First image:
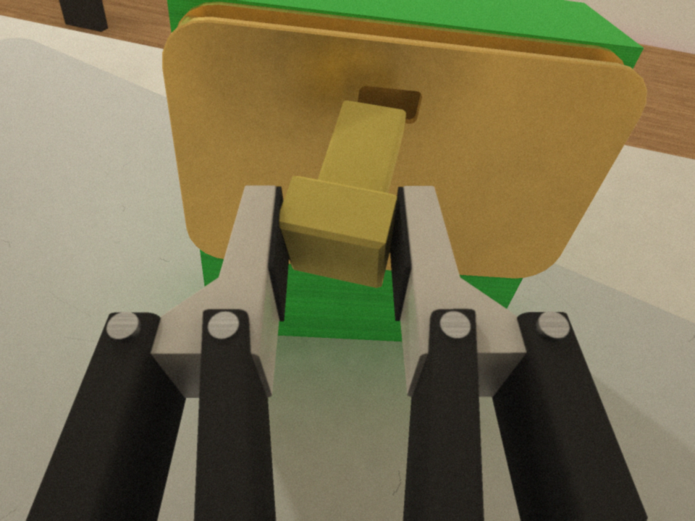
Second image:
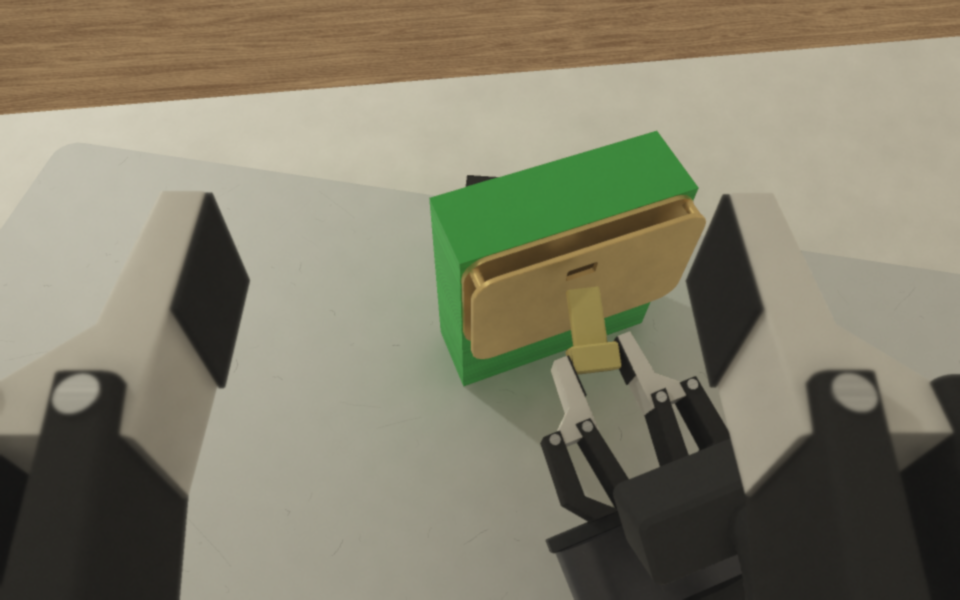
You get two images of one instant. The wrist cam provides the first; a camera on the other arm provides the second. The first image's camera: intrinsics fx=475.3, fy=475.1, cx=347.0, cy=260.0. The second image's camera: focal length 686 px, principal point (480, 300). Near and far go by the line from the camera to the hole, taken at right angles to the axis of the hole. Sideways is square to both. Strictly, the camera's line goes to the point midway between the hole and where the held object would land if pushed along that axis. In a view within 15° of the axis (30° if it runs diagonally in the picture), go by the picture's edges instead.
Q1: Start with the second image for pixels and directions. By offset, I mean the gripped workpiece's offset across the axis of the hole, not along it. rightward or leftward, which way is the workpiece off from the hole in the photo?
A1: leftward
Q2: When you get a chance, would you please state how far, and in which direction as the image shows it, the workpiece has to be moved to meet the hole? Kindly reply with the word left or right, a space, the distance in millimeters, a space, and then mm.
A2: right 3.8 mm
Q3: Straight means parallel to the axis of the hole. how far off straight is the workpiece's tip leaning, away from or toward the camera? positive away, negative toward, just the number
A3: -17°
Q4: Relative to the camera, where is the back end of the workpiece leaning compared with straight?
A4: Away from the camera
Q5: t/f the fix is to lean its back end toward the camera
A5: true
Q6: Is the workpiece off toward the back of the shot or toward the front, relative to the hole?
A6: Toward the front
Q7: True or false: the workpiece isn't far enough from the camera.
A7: True
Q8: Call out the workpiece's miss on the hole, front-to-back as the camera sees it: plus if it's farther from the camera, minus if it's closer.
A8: -3.1 mm
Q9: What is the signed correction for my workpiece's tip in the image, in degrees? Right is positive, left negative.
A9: -21°
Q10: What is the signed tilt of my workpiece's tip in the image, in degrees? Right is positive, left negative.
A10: 21°
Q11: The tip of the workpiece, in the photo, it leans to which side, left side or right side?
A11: right
